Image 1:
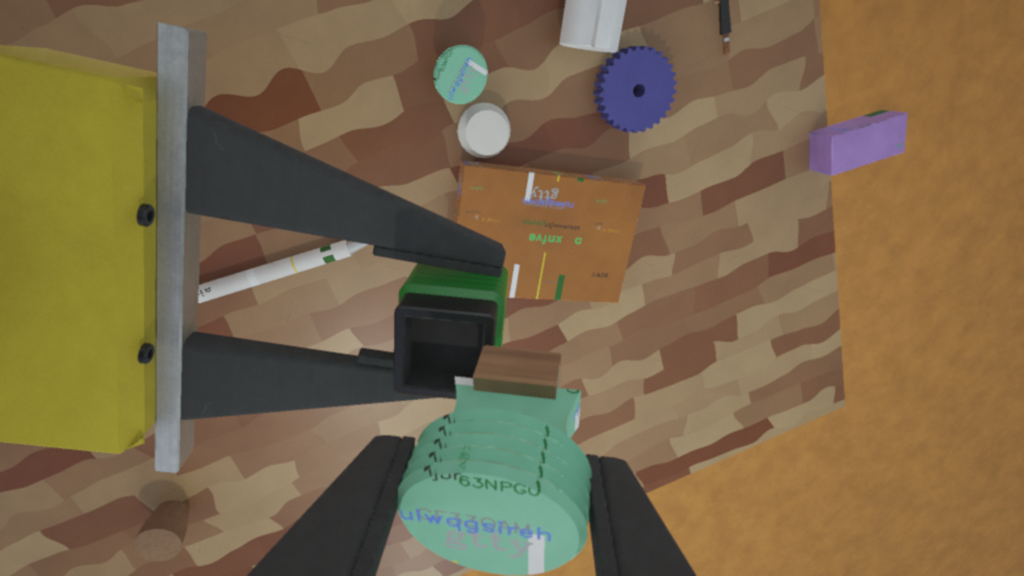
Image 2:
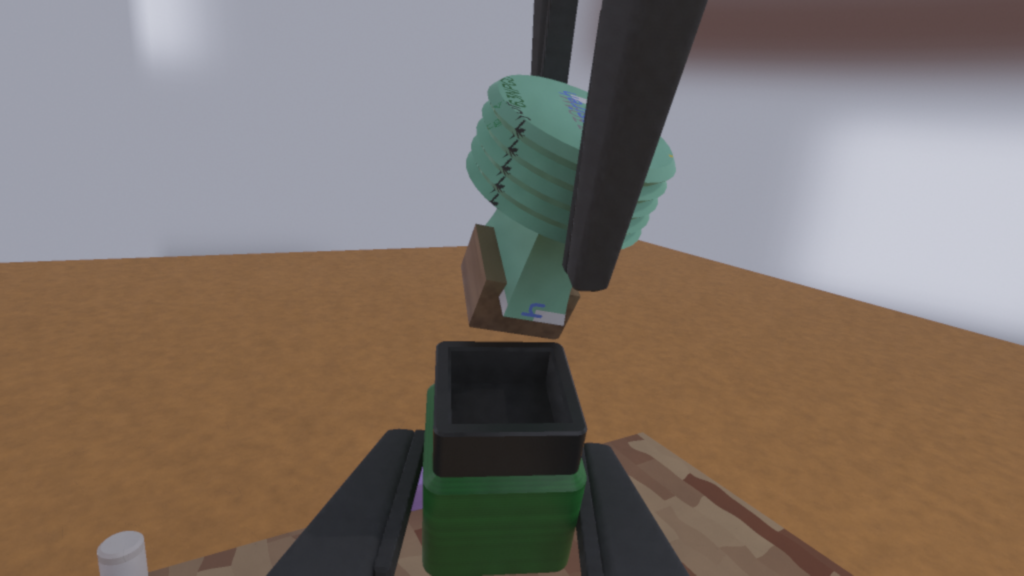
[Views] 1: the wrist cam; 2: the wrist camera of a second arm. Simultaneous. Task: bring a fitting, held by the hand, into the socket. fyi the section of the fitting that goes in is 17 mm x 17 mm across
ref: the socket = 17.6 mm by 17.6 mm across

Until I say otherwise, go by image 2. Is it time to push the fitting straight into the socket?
Not yet. Tilt the fitting's tail end 14 deg left and 5 deg away from the camera, pivoting on its tip. Twist it 5 deg clockwise, as seen from its tail end. Shift the fitting 1 mm right and 19 mm towards the camera. Then slide it straight in.
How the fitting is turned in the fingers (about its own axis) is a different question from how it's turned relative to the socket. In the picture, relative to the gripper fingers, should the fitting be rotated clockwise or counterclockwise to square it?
It should be rotated clockwise.
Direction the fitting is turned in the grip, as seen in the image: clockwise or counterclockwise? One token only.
counterclockwise
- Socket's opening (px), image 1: (442, 356)
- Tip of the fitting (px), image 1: (523, 376)
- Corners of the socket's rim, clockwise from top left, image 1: (405, 317), (483, 325), (478, 393), (403, 385)
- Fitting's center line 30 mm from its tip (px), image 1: (496, 489)
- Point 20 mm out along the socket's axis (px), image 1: (426, 404)
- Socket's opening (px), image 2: (505, 381)
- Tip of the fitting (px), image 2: (506, 304)
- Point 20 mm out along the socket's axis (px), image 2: (517, 274)
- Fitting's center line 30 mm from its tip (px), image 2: (567, 162)
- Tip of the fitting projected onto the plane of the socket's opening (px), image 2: (505, 317)
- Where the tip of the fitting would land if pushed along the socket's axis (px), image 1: (523, 370)
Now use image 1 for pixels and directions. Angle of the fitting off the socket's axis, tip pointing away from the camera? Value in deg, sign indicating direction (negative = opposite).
-14
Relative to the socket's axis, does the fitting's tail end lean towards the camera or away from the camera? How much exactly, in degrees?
Away, 14 deg
